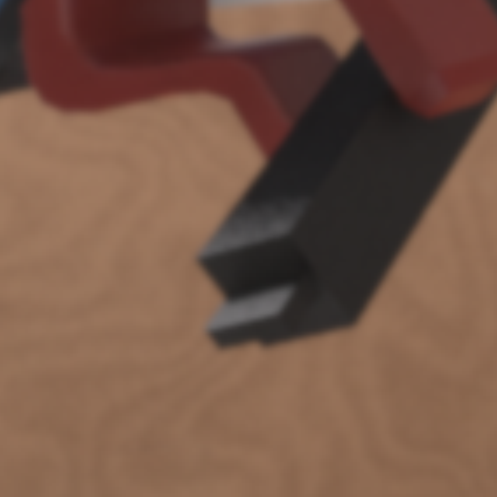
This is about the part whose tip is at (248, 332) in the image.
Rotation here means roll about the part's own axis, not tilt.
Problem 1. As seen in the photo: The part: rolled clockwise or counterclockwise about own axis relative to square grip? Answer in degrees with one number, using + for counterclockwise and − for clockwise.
-22.9
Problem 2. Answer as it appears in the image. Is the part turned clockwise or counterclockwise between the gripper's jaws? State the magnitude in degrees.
22.9° clockwise
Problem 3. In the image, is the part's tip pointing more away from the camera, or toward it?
Toward
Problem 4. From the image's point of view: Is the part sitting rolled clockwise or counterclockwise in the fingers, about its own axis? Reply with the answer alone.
Clockwise
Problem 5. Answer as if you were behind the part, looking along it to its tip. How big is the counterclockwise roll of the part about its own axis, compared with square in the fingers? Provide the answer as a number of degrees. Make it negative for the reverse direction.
22.9
